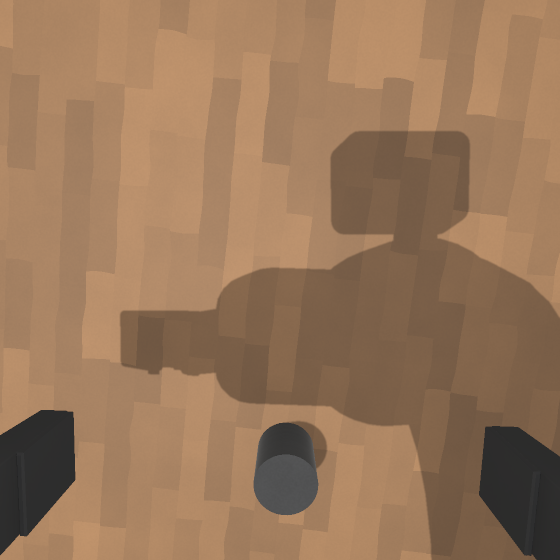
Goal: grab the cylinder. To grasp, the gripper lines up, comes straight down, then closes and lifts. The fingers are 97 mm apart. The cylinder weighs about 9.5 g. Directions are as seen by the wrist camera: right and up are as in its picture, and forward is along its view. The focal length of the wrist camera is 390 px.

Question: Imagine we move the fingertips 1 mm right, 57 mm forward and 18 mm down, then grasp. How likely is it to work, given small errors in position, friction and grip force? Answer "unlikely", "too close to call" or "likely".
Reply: too close to call

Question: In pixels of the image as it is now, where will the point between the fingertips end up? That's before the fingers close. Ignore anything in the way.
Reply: (281, 433)
